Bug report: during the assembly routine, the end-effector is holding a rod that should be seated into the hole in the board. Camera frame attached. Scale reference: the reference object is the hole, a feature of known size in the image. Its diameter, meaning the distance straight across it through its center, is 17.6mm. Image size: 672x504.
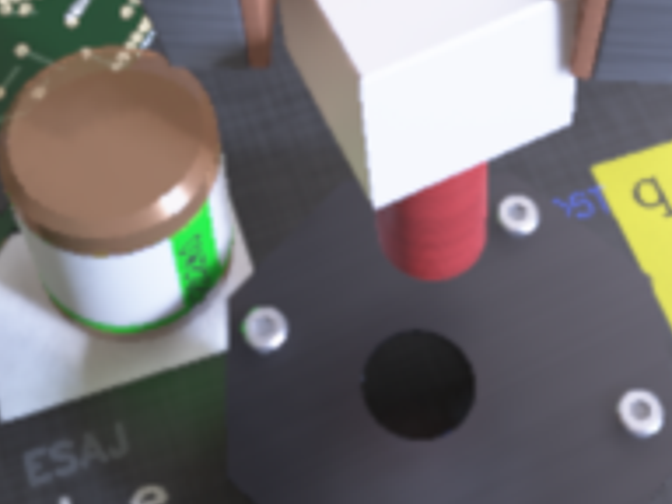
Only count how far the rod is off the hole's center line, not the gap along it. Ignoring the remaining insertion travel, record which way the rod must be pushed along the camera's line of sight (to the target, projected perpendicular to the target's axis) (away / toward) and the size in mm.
Toward, 16.5 mm
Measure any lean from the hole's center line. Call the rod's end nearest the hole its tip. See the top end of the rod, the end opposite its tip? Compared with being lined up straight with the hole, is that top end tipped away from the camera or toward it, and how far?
Away from the camera, 1.6 degrees.
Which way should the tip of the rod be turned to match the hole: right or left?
Left
